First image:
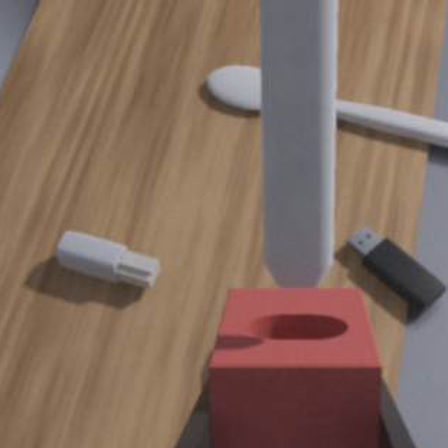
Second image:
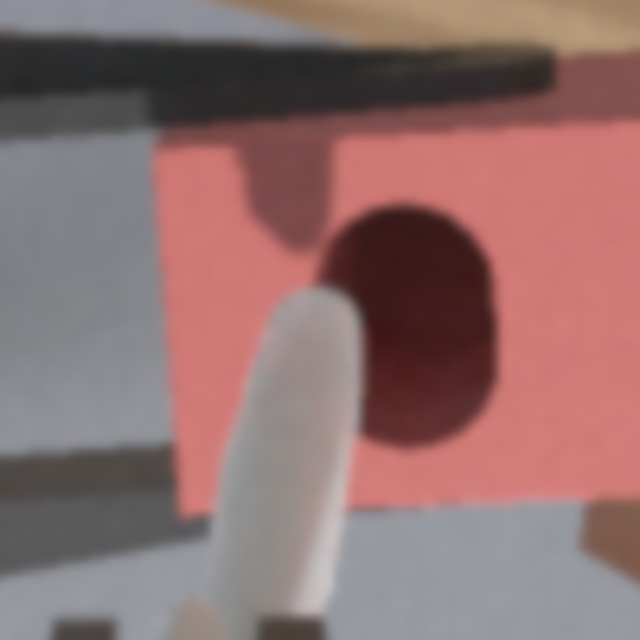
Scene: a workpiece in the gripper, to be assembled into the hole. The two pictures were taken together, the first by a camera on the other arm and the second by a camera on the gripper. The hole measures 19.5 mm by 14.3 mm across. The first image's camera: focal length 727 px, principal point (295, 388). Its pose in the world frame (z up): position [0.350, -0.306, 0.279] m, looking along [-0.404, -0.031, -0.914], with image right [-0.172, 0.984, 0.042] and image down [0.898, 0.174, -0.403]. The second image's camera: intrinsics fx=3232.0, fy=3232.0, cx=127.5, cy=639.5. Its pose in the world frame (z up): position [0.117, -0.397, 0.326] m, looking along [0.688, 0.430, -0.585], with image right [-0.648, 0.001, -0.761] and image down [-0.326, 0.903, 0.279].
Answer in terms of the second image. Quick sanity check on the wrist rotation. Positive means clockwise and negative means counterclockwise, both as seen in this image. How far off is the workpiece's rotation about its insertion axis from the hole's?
4°

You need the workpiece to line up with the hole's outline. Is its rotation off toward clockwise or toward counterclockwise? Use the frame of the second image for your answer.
It's off toward clockwise.
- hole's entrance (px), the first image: (297, 326)

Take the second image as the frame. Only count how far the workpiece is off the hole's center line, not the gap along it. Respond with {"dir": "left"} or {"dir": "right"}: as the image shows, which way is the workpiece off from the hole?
{"dir": "left"}

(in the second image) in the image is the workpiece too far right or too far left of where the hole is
too far left

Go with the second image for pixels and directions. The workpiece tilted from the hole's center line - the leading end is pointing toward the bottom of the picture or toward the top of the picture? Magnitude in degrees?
0°
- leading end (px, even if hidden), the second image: (315, 358)
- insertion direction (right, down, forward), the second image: [0.16, -0.29, 0.94]
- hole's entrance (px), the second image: (405, 327)
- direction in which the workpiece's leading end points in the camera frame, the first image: [0.00, 0.93, 0.37]
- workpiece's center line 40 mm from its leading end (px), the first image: (298, 36)
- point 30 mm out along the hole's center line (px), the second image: (372, 414)
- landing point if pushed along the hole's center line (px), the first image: (298, 337)

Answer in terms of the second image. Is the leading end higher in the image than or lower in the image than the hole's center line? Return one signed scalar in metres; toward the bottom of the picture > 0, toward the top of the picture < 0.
0.0005
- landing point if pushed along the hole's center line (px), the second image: (328, 331)

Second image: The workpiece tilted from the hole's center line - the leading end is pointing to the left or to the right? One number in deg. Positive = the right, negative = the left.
-3
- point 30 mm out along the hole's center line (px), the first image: (298, 164)
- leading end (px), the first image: (298, 285)

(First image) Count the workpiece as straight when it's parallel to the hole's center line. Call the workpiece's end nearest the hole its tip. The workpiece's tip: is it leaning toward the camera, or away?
toward

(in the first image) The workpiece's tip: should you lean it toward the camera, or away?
away
